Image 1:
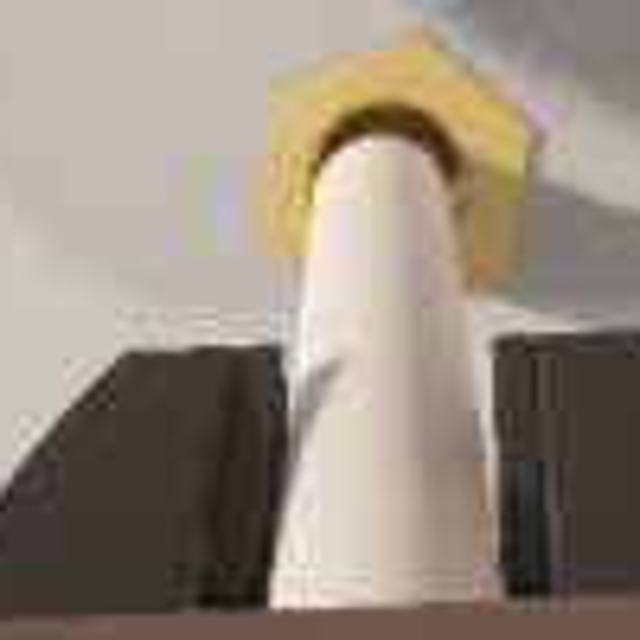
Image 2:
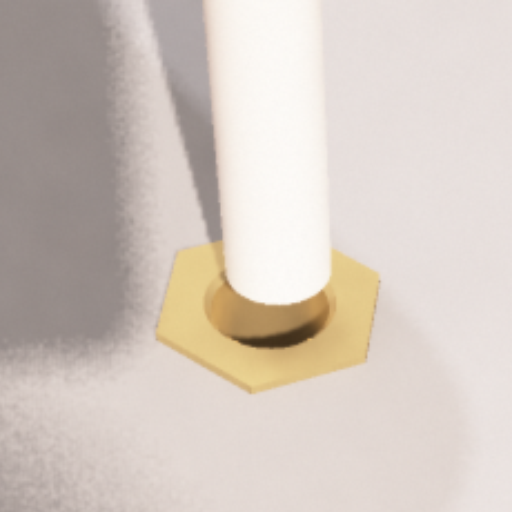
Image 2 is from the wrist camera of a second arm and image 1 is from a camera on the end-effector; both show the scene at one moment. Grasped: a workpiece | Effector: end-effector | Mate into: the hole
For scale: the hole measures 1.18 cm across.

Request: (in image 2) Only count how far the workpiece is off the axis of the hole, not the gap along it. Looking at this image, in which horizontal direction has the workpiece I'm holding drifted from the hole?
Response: To the right.
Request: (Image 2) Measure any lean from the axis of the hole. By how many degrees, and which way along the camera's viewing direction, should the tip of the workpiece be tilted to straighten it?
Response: 2° away from the camera
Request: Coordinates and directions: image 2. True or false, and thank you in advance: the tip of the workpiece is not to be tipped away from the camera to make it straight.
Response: False
